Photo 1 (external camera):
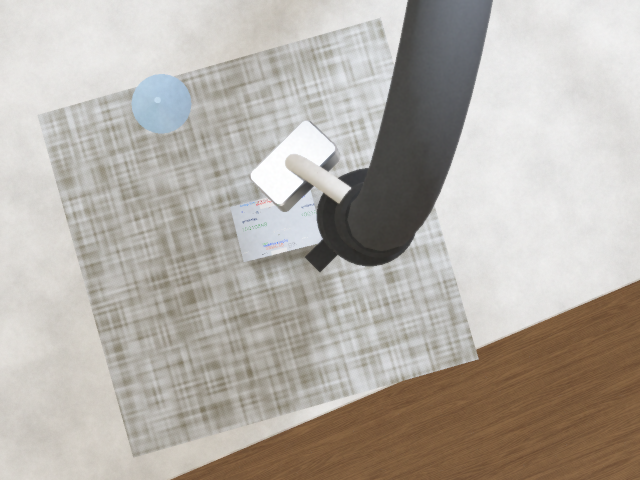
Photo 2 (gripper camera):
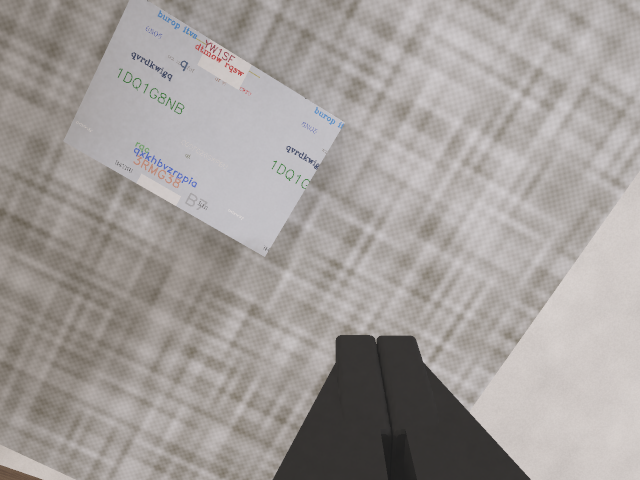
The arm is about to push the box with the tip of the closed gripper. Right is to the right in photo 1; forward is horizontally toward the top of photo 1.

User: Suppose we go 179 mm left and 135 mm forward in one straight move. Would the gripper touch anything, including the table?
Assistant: No
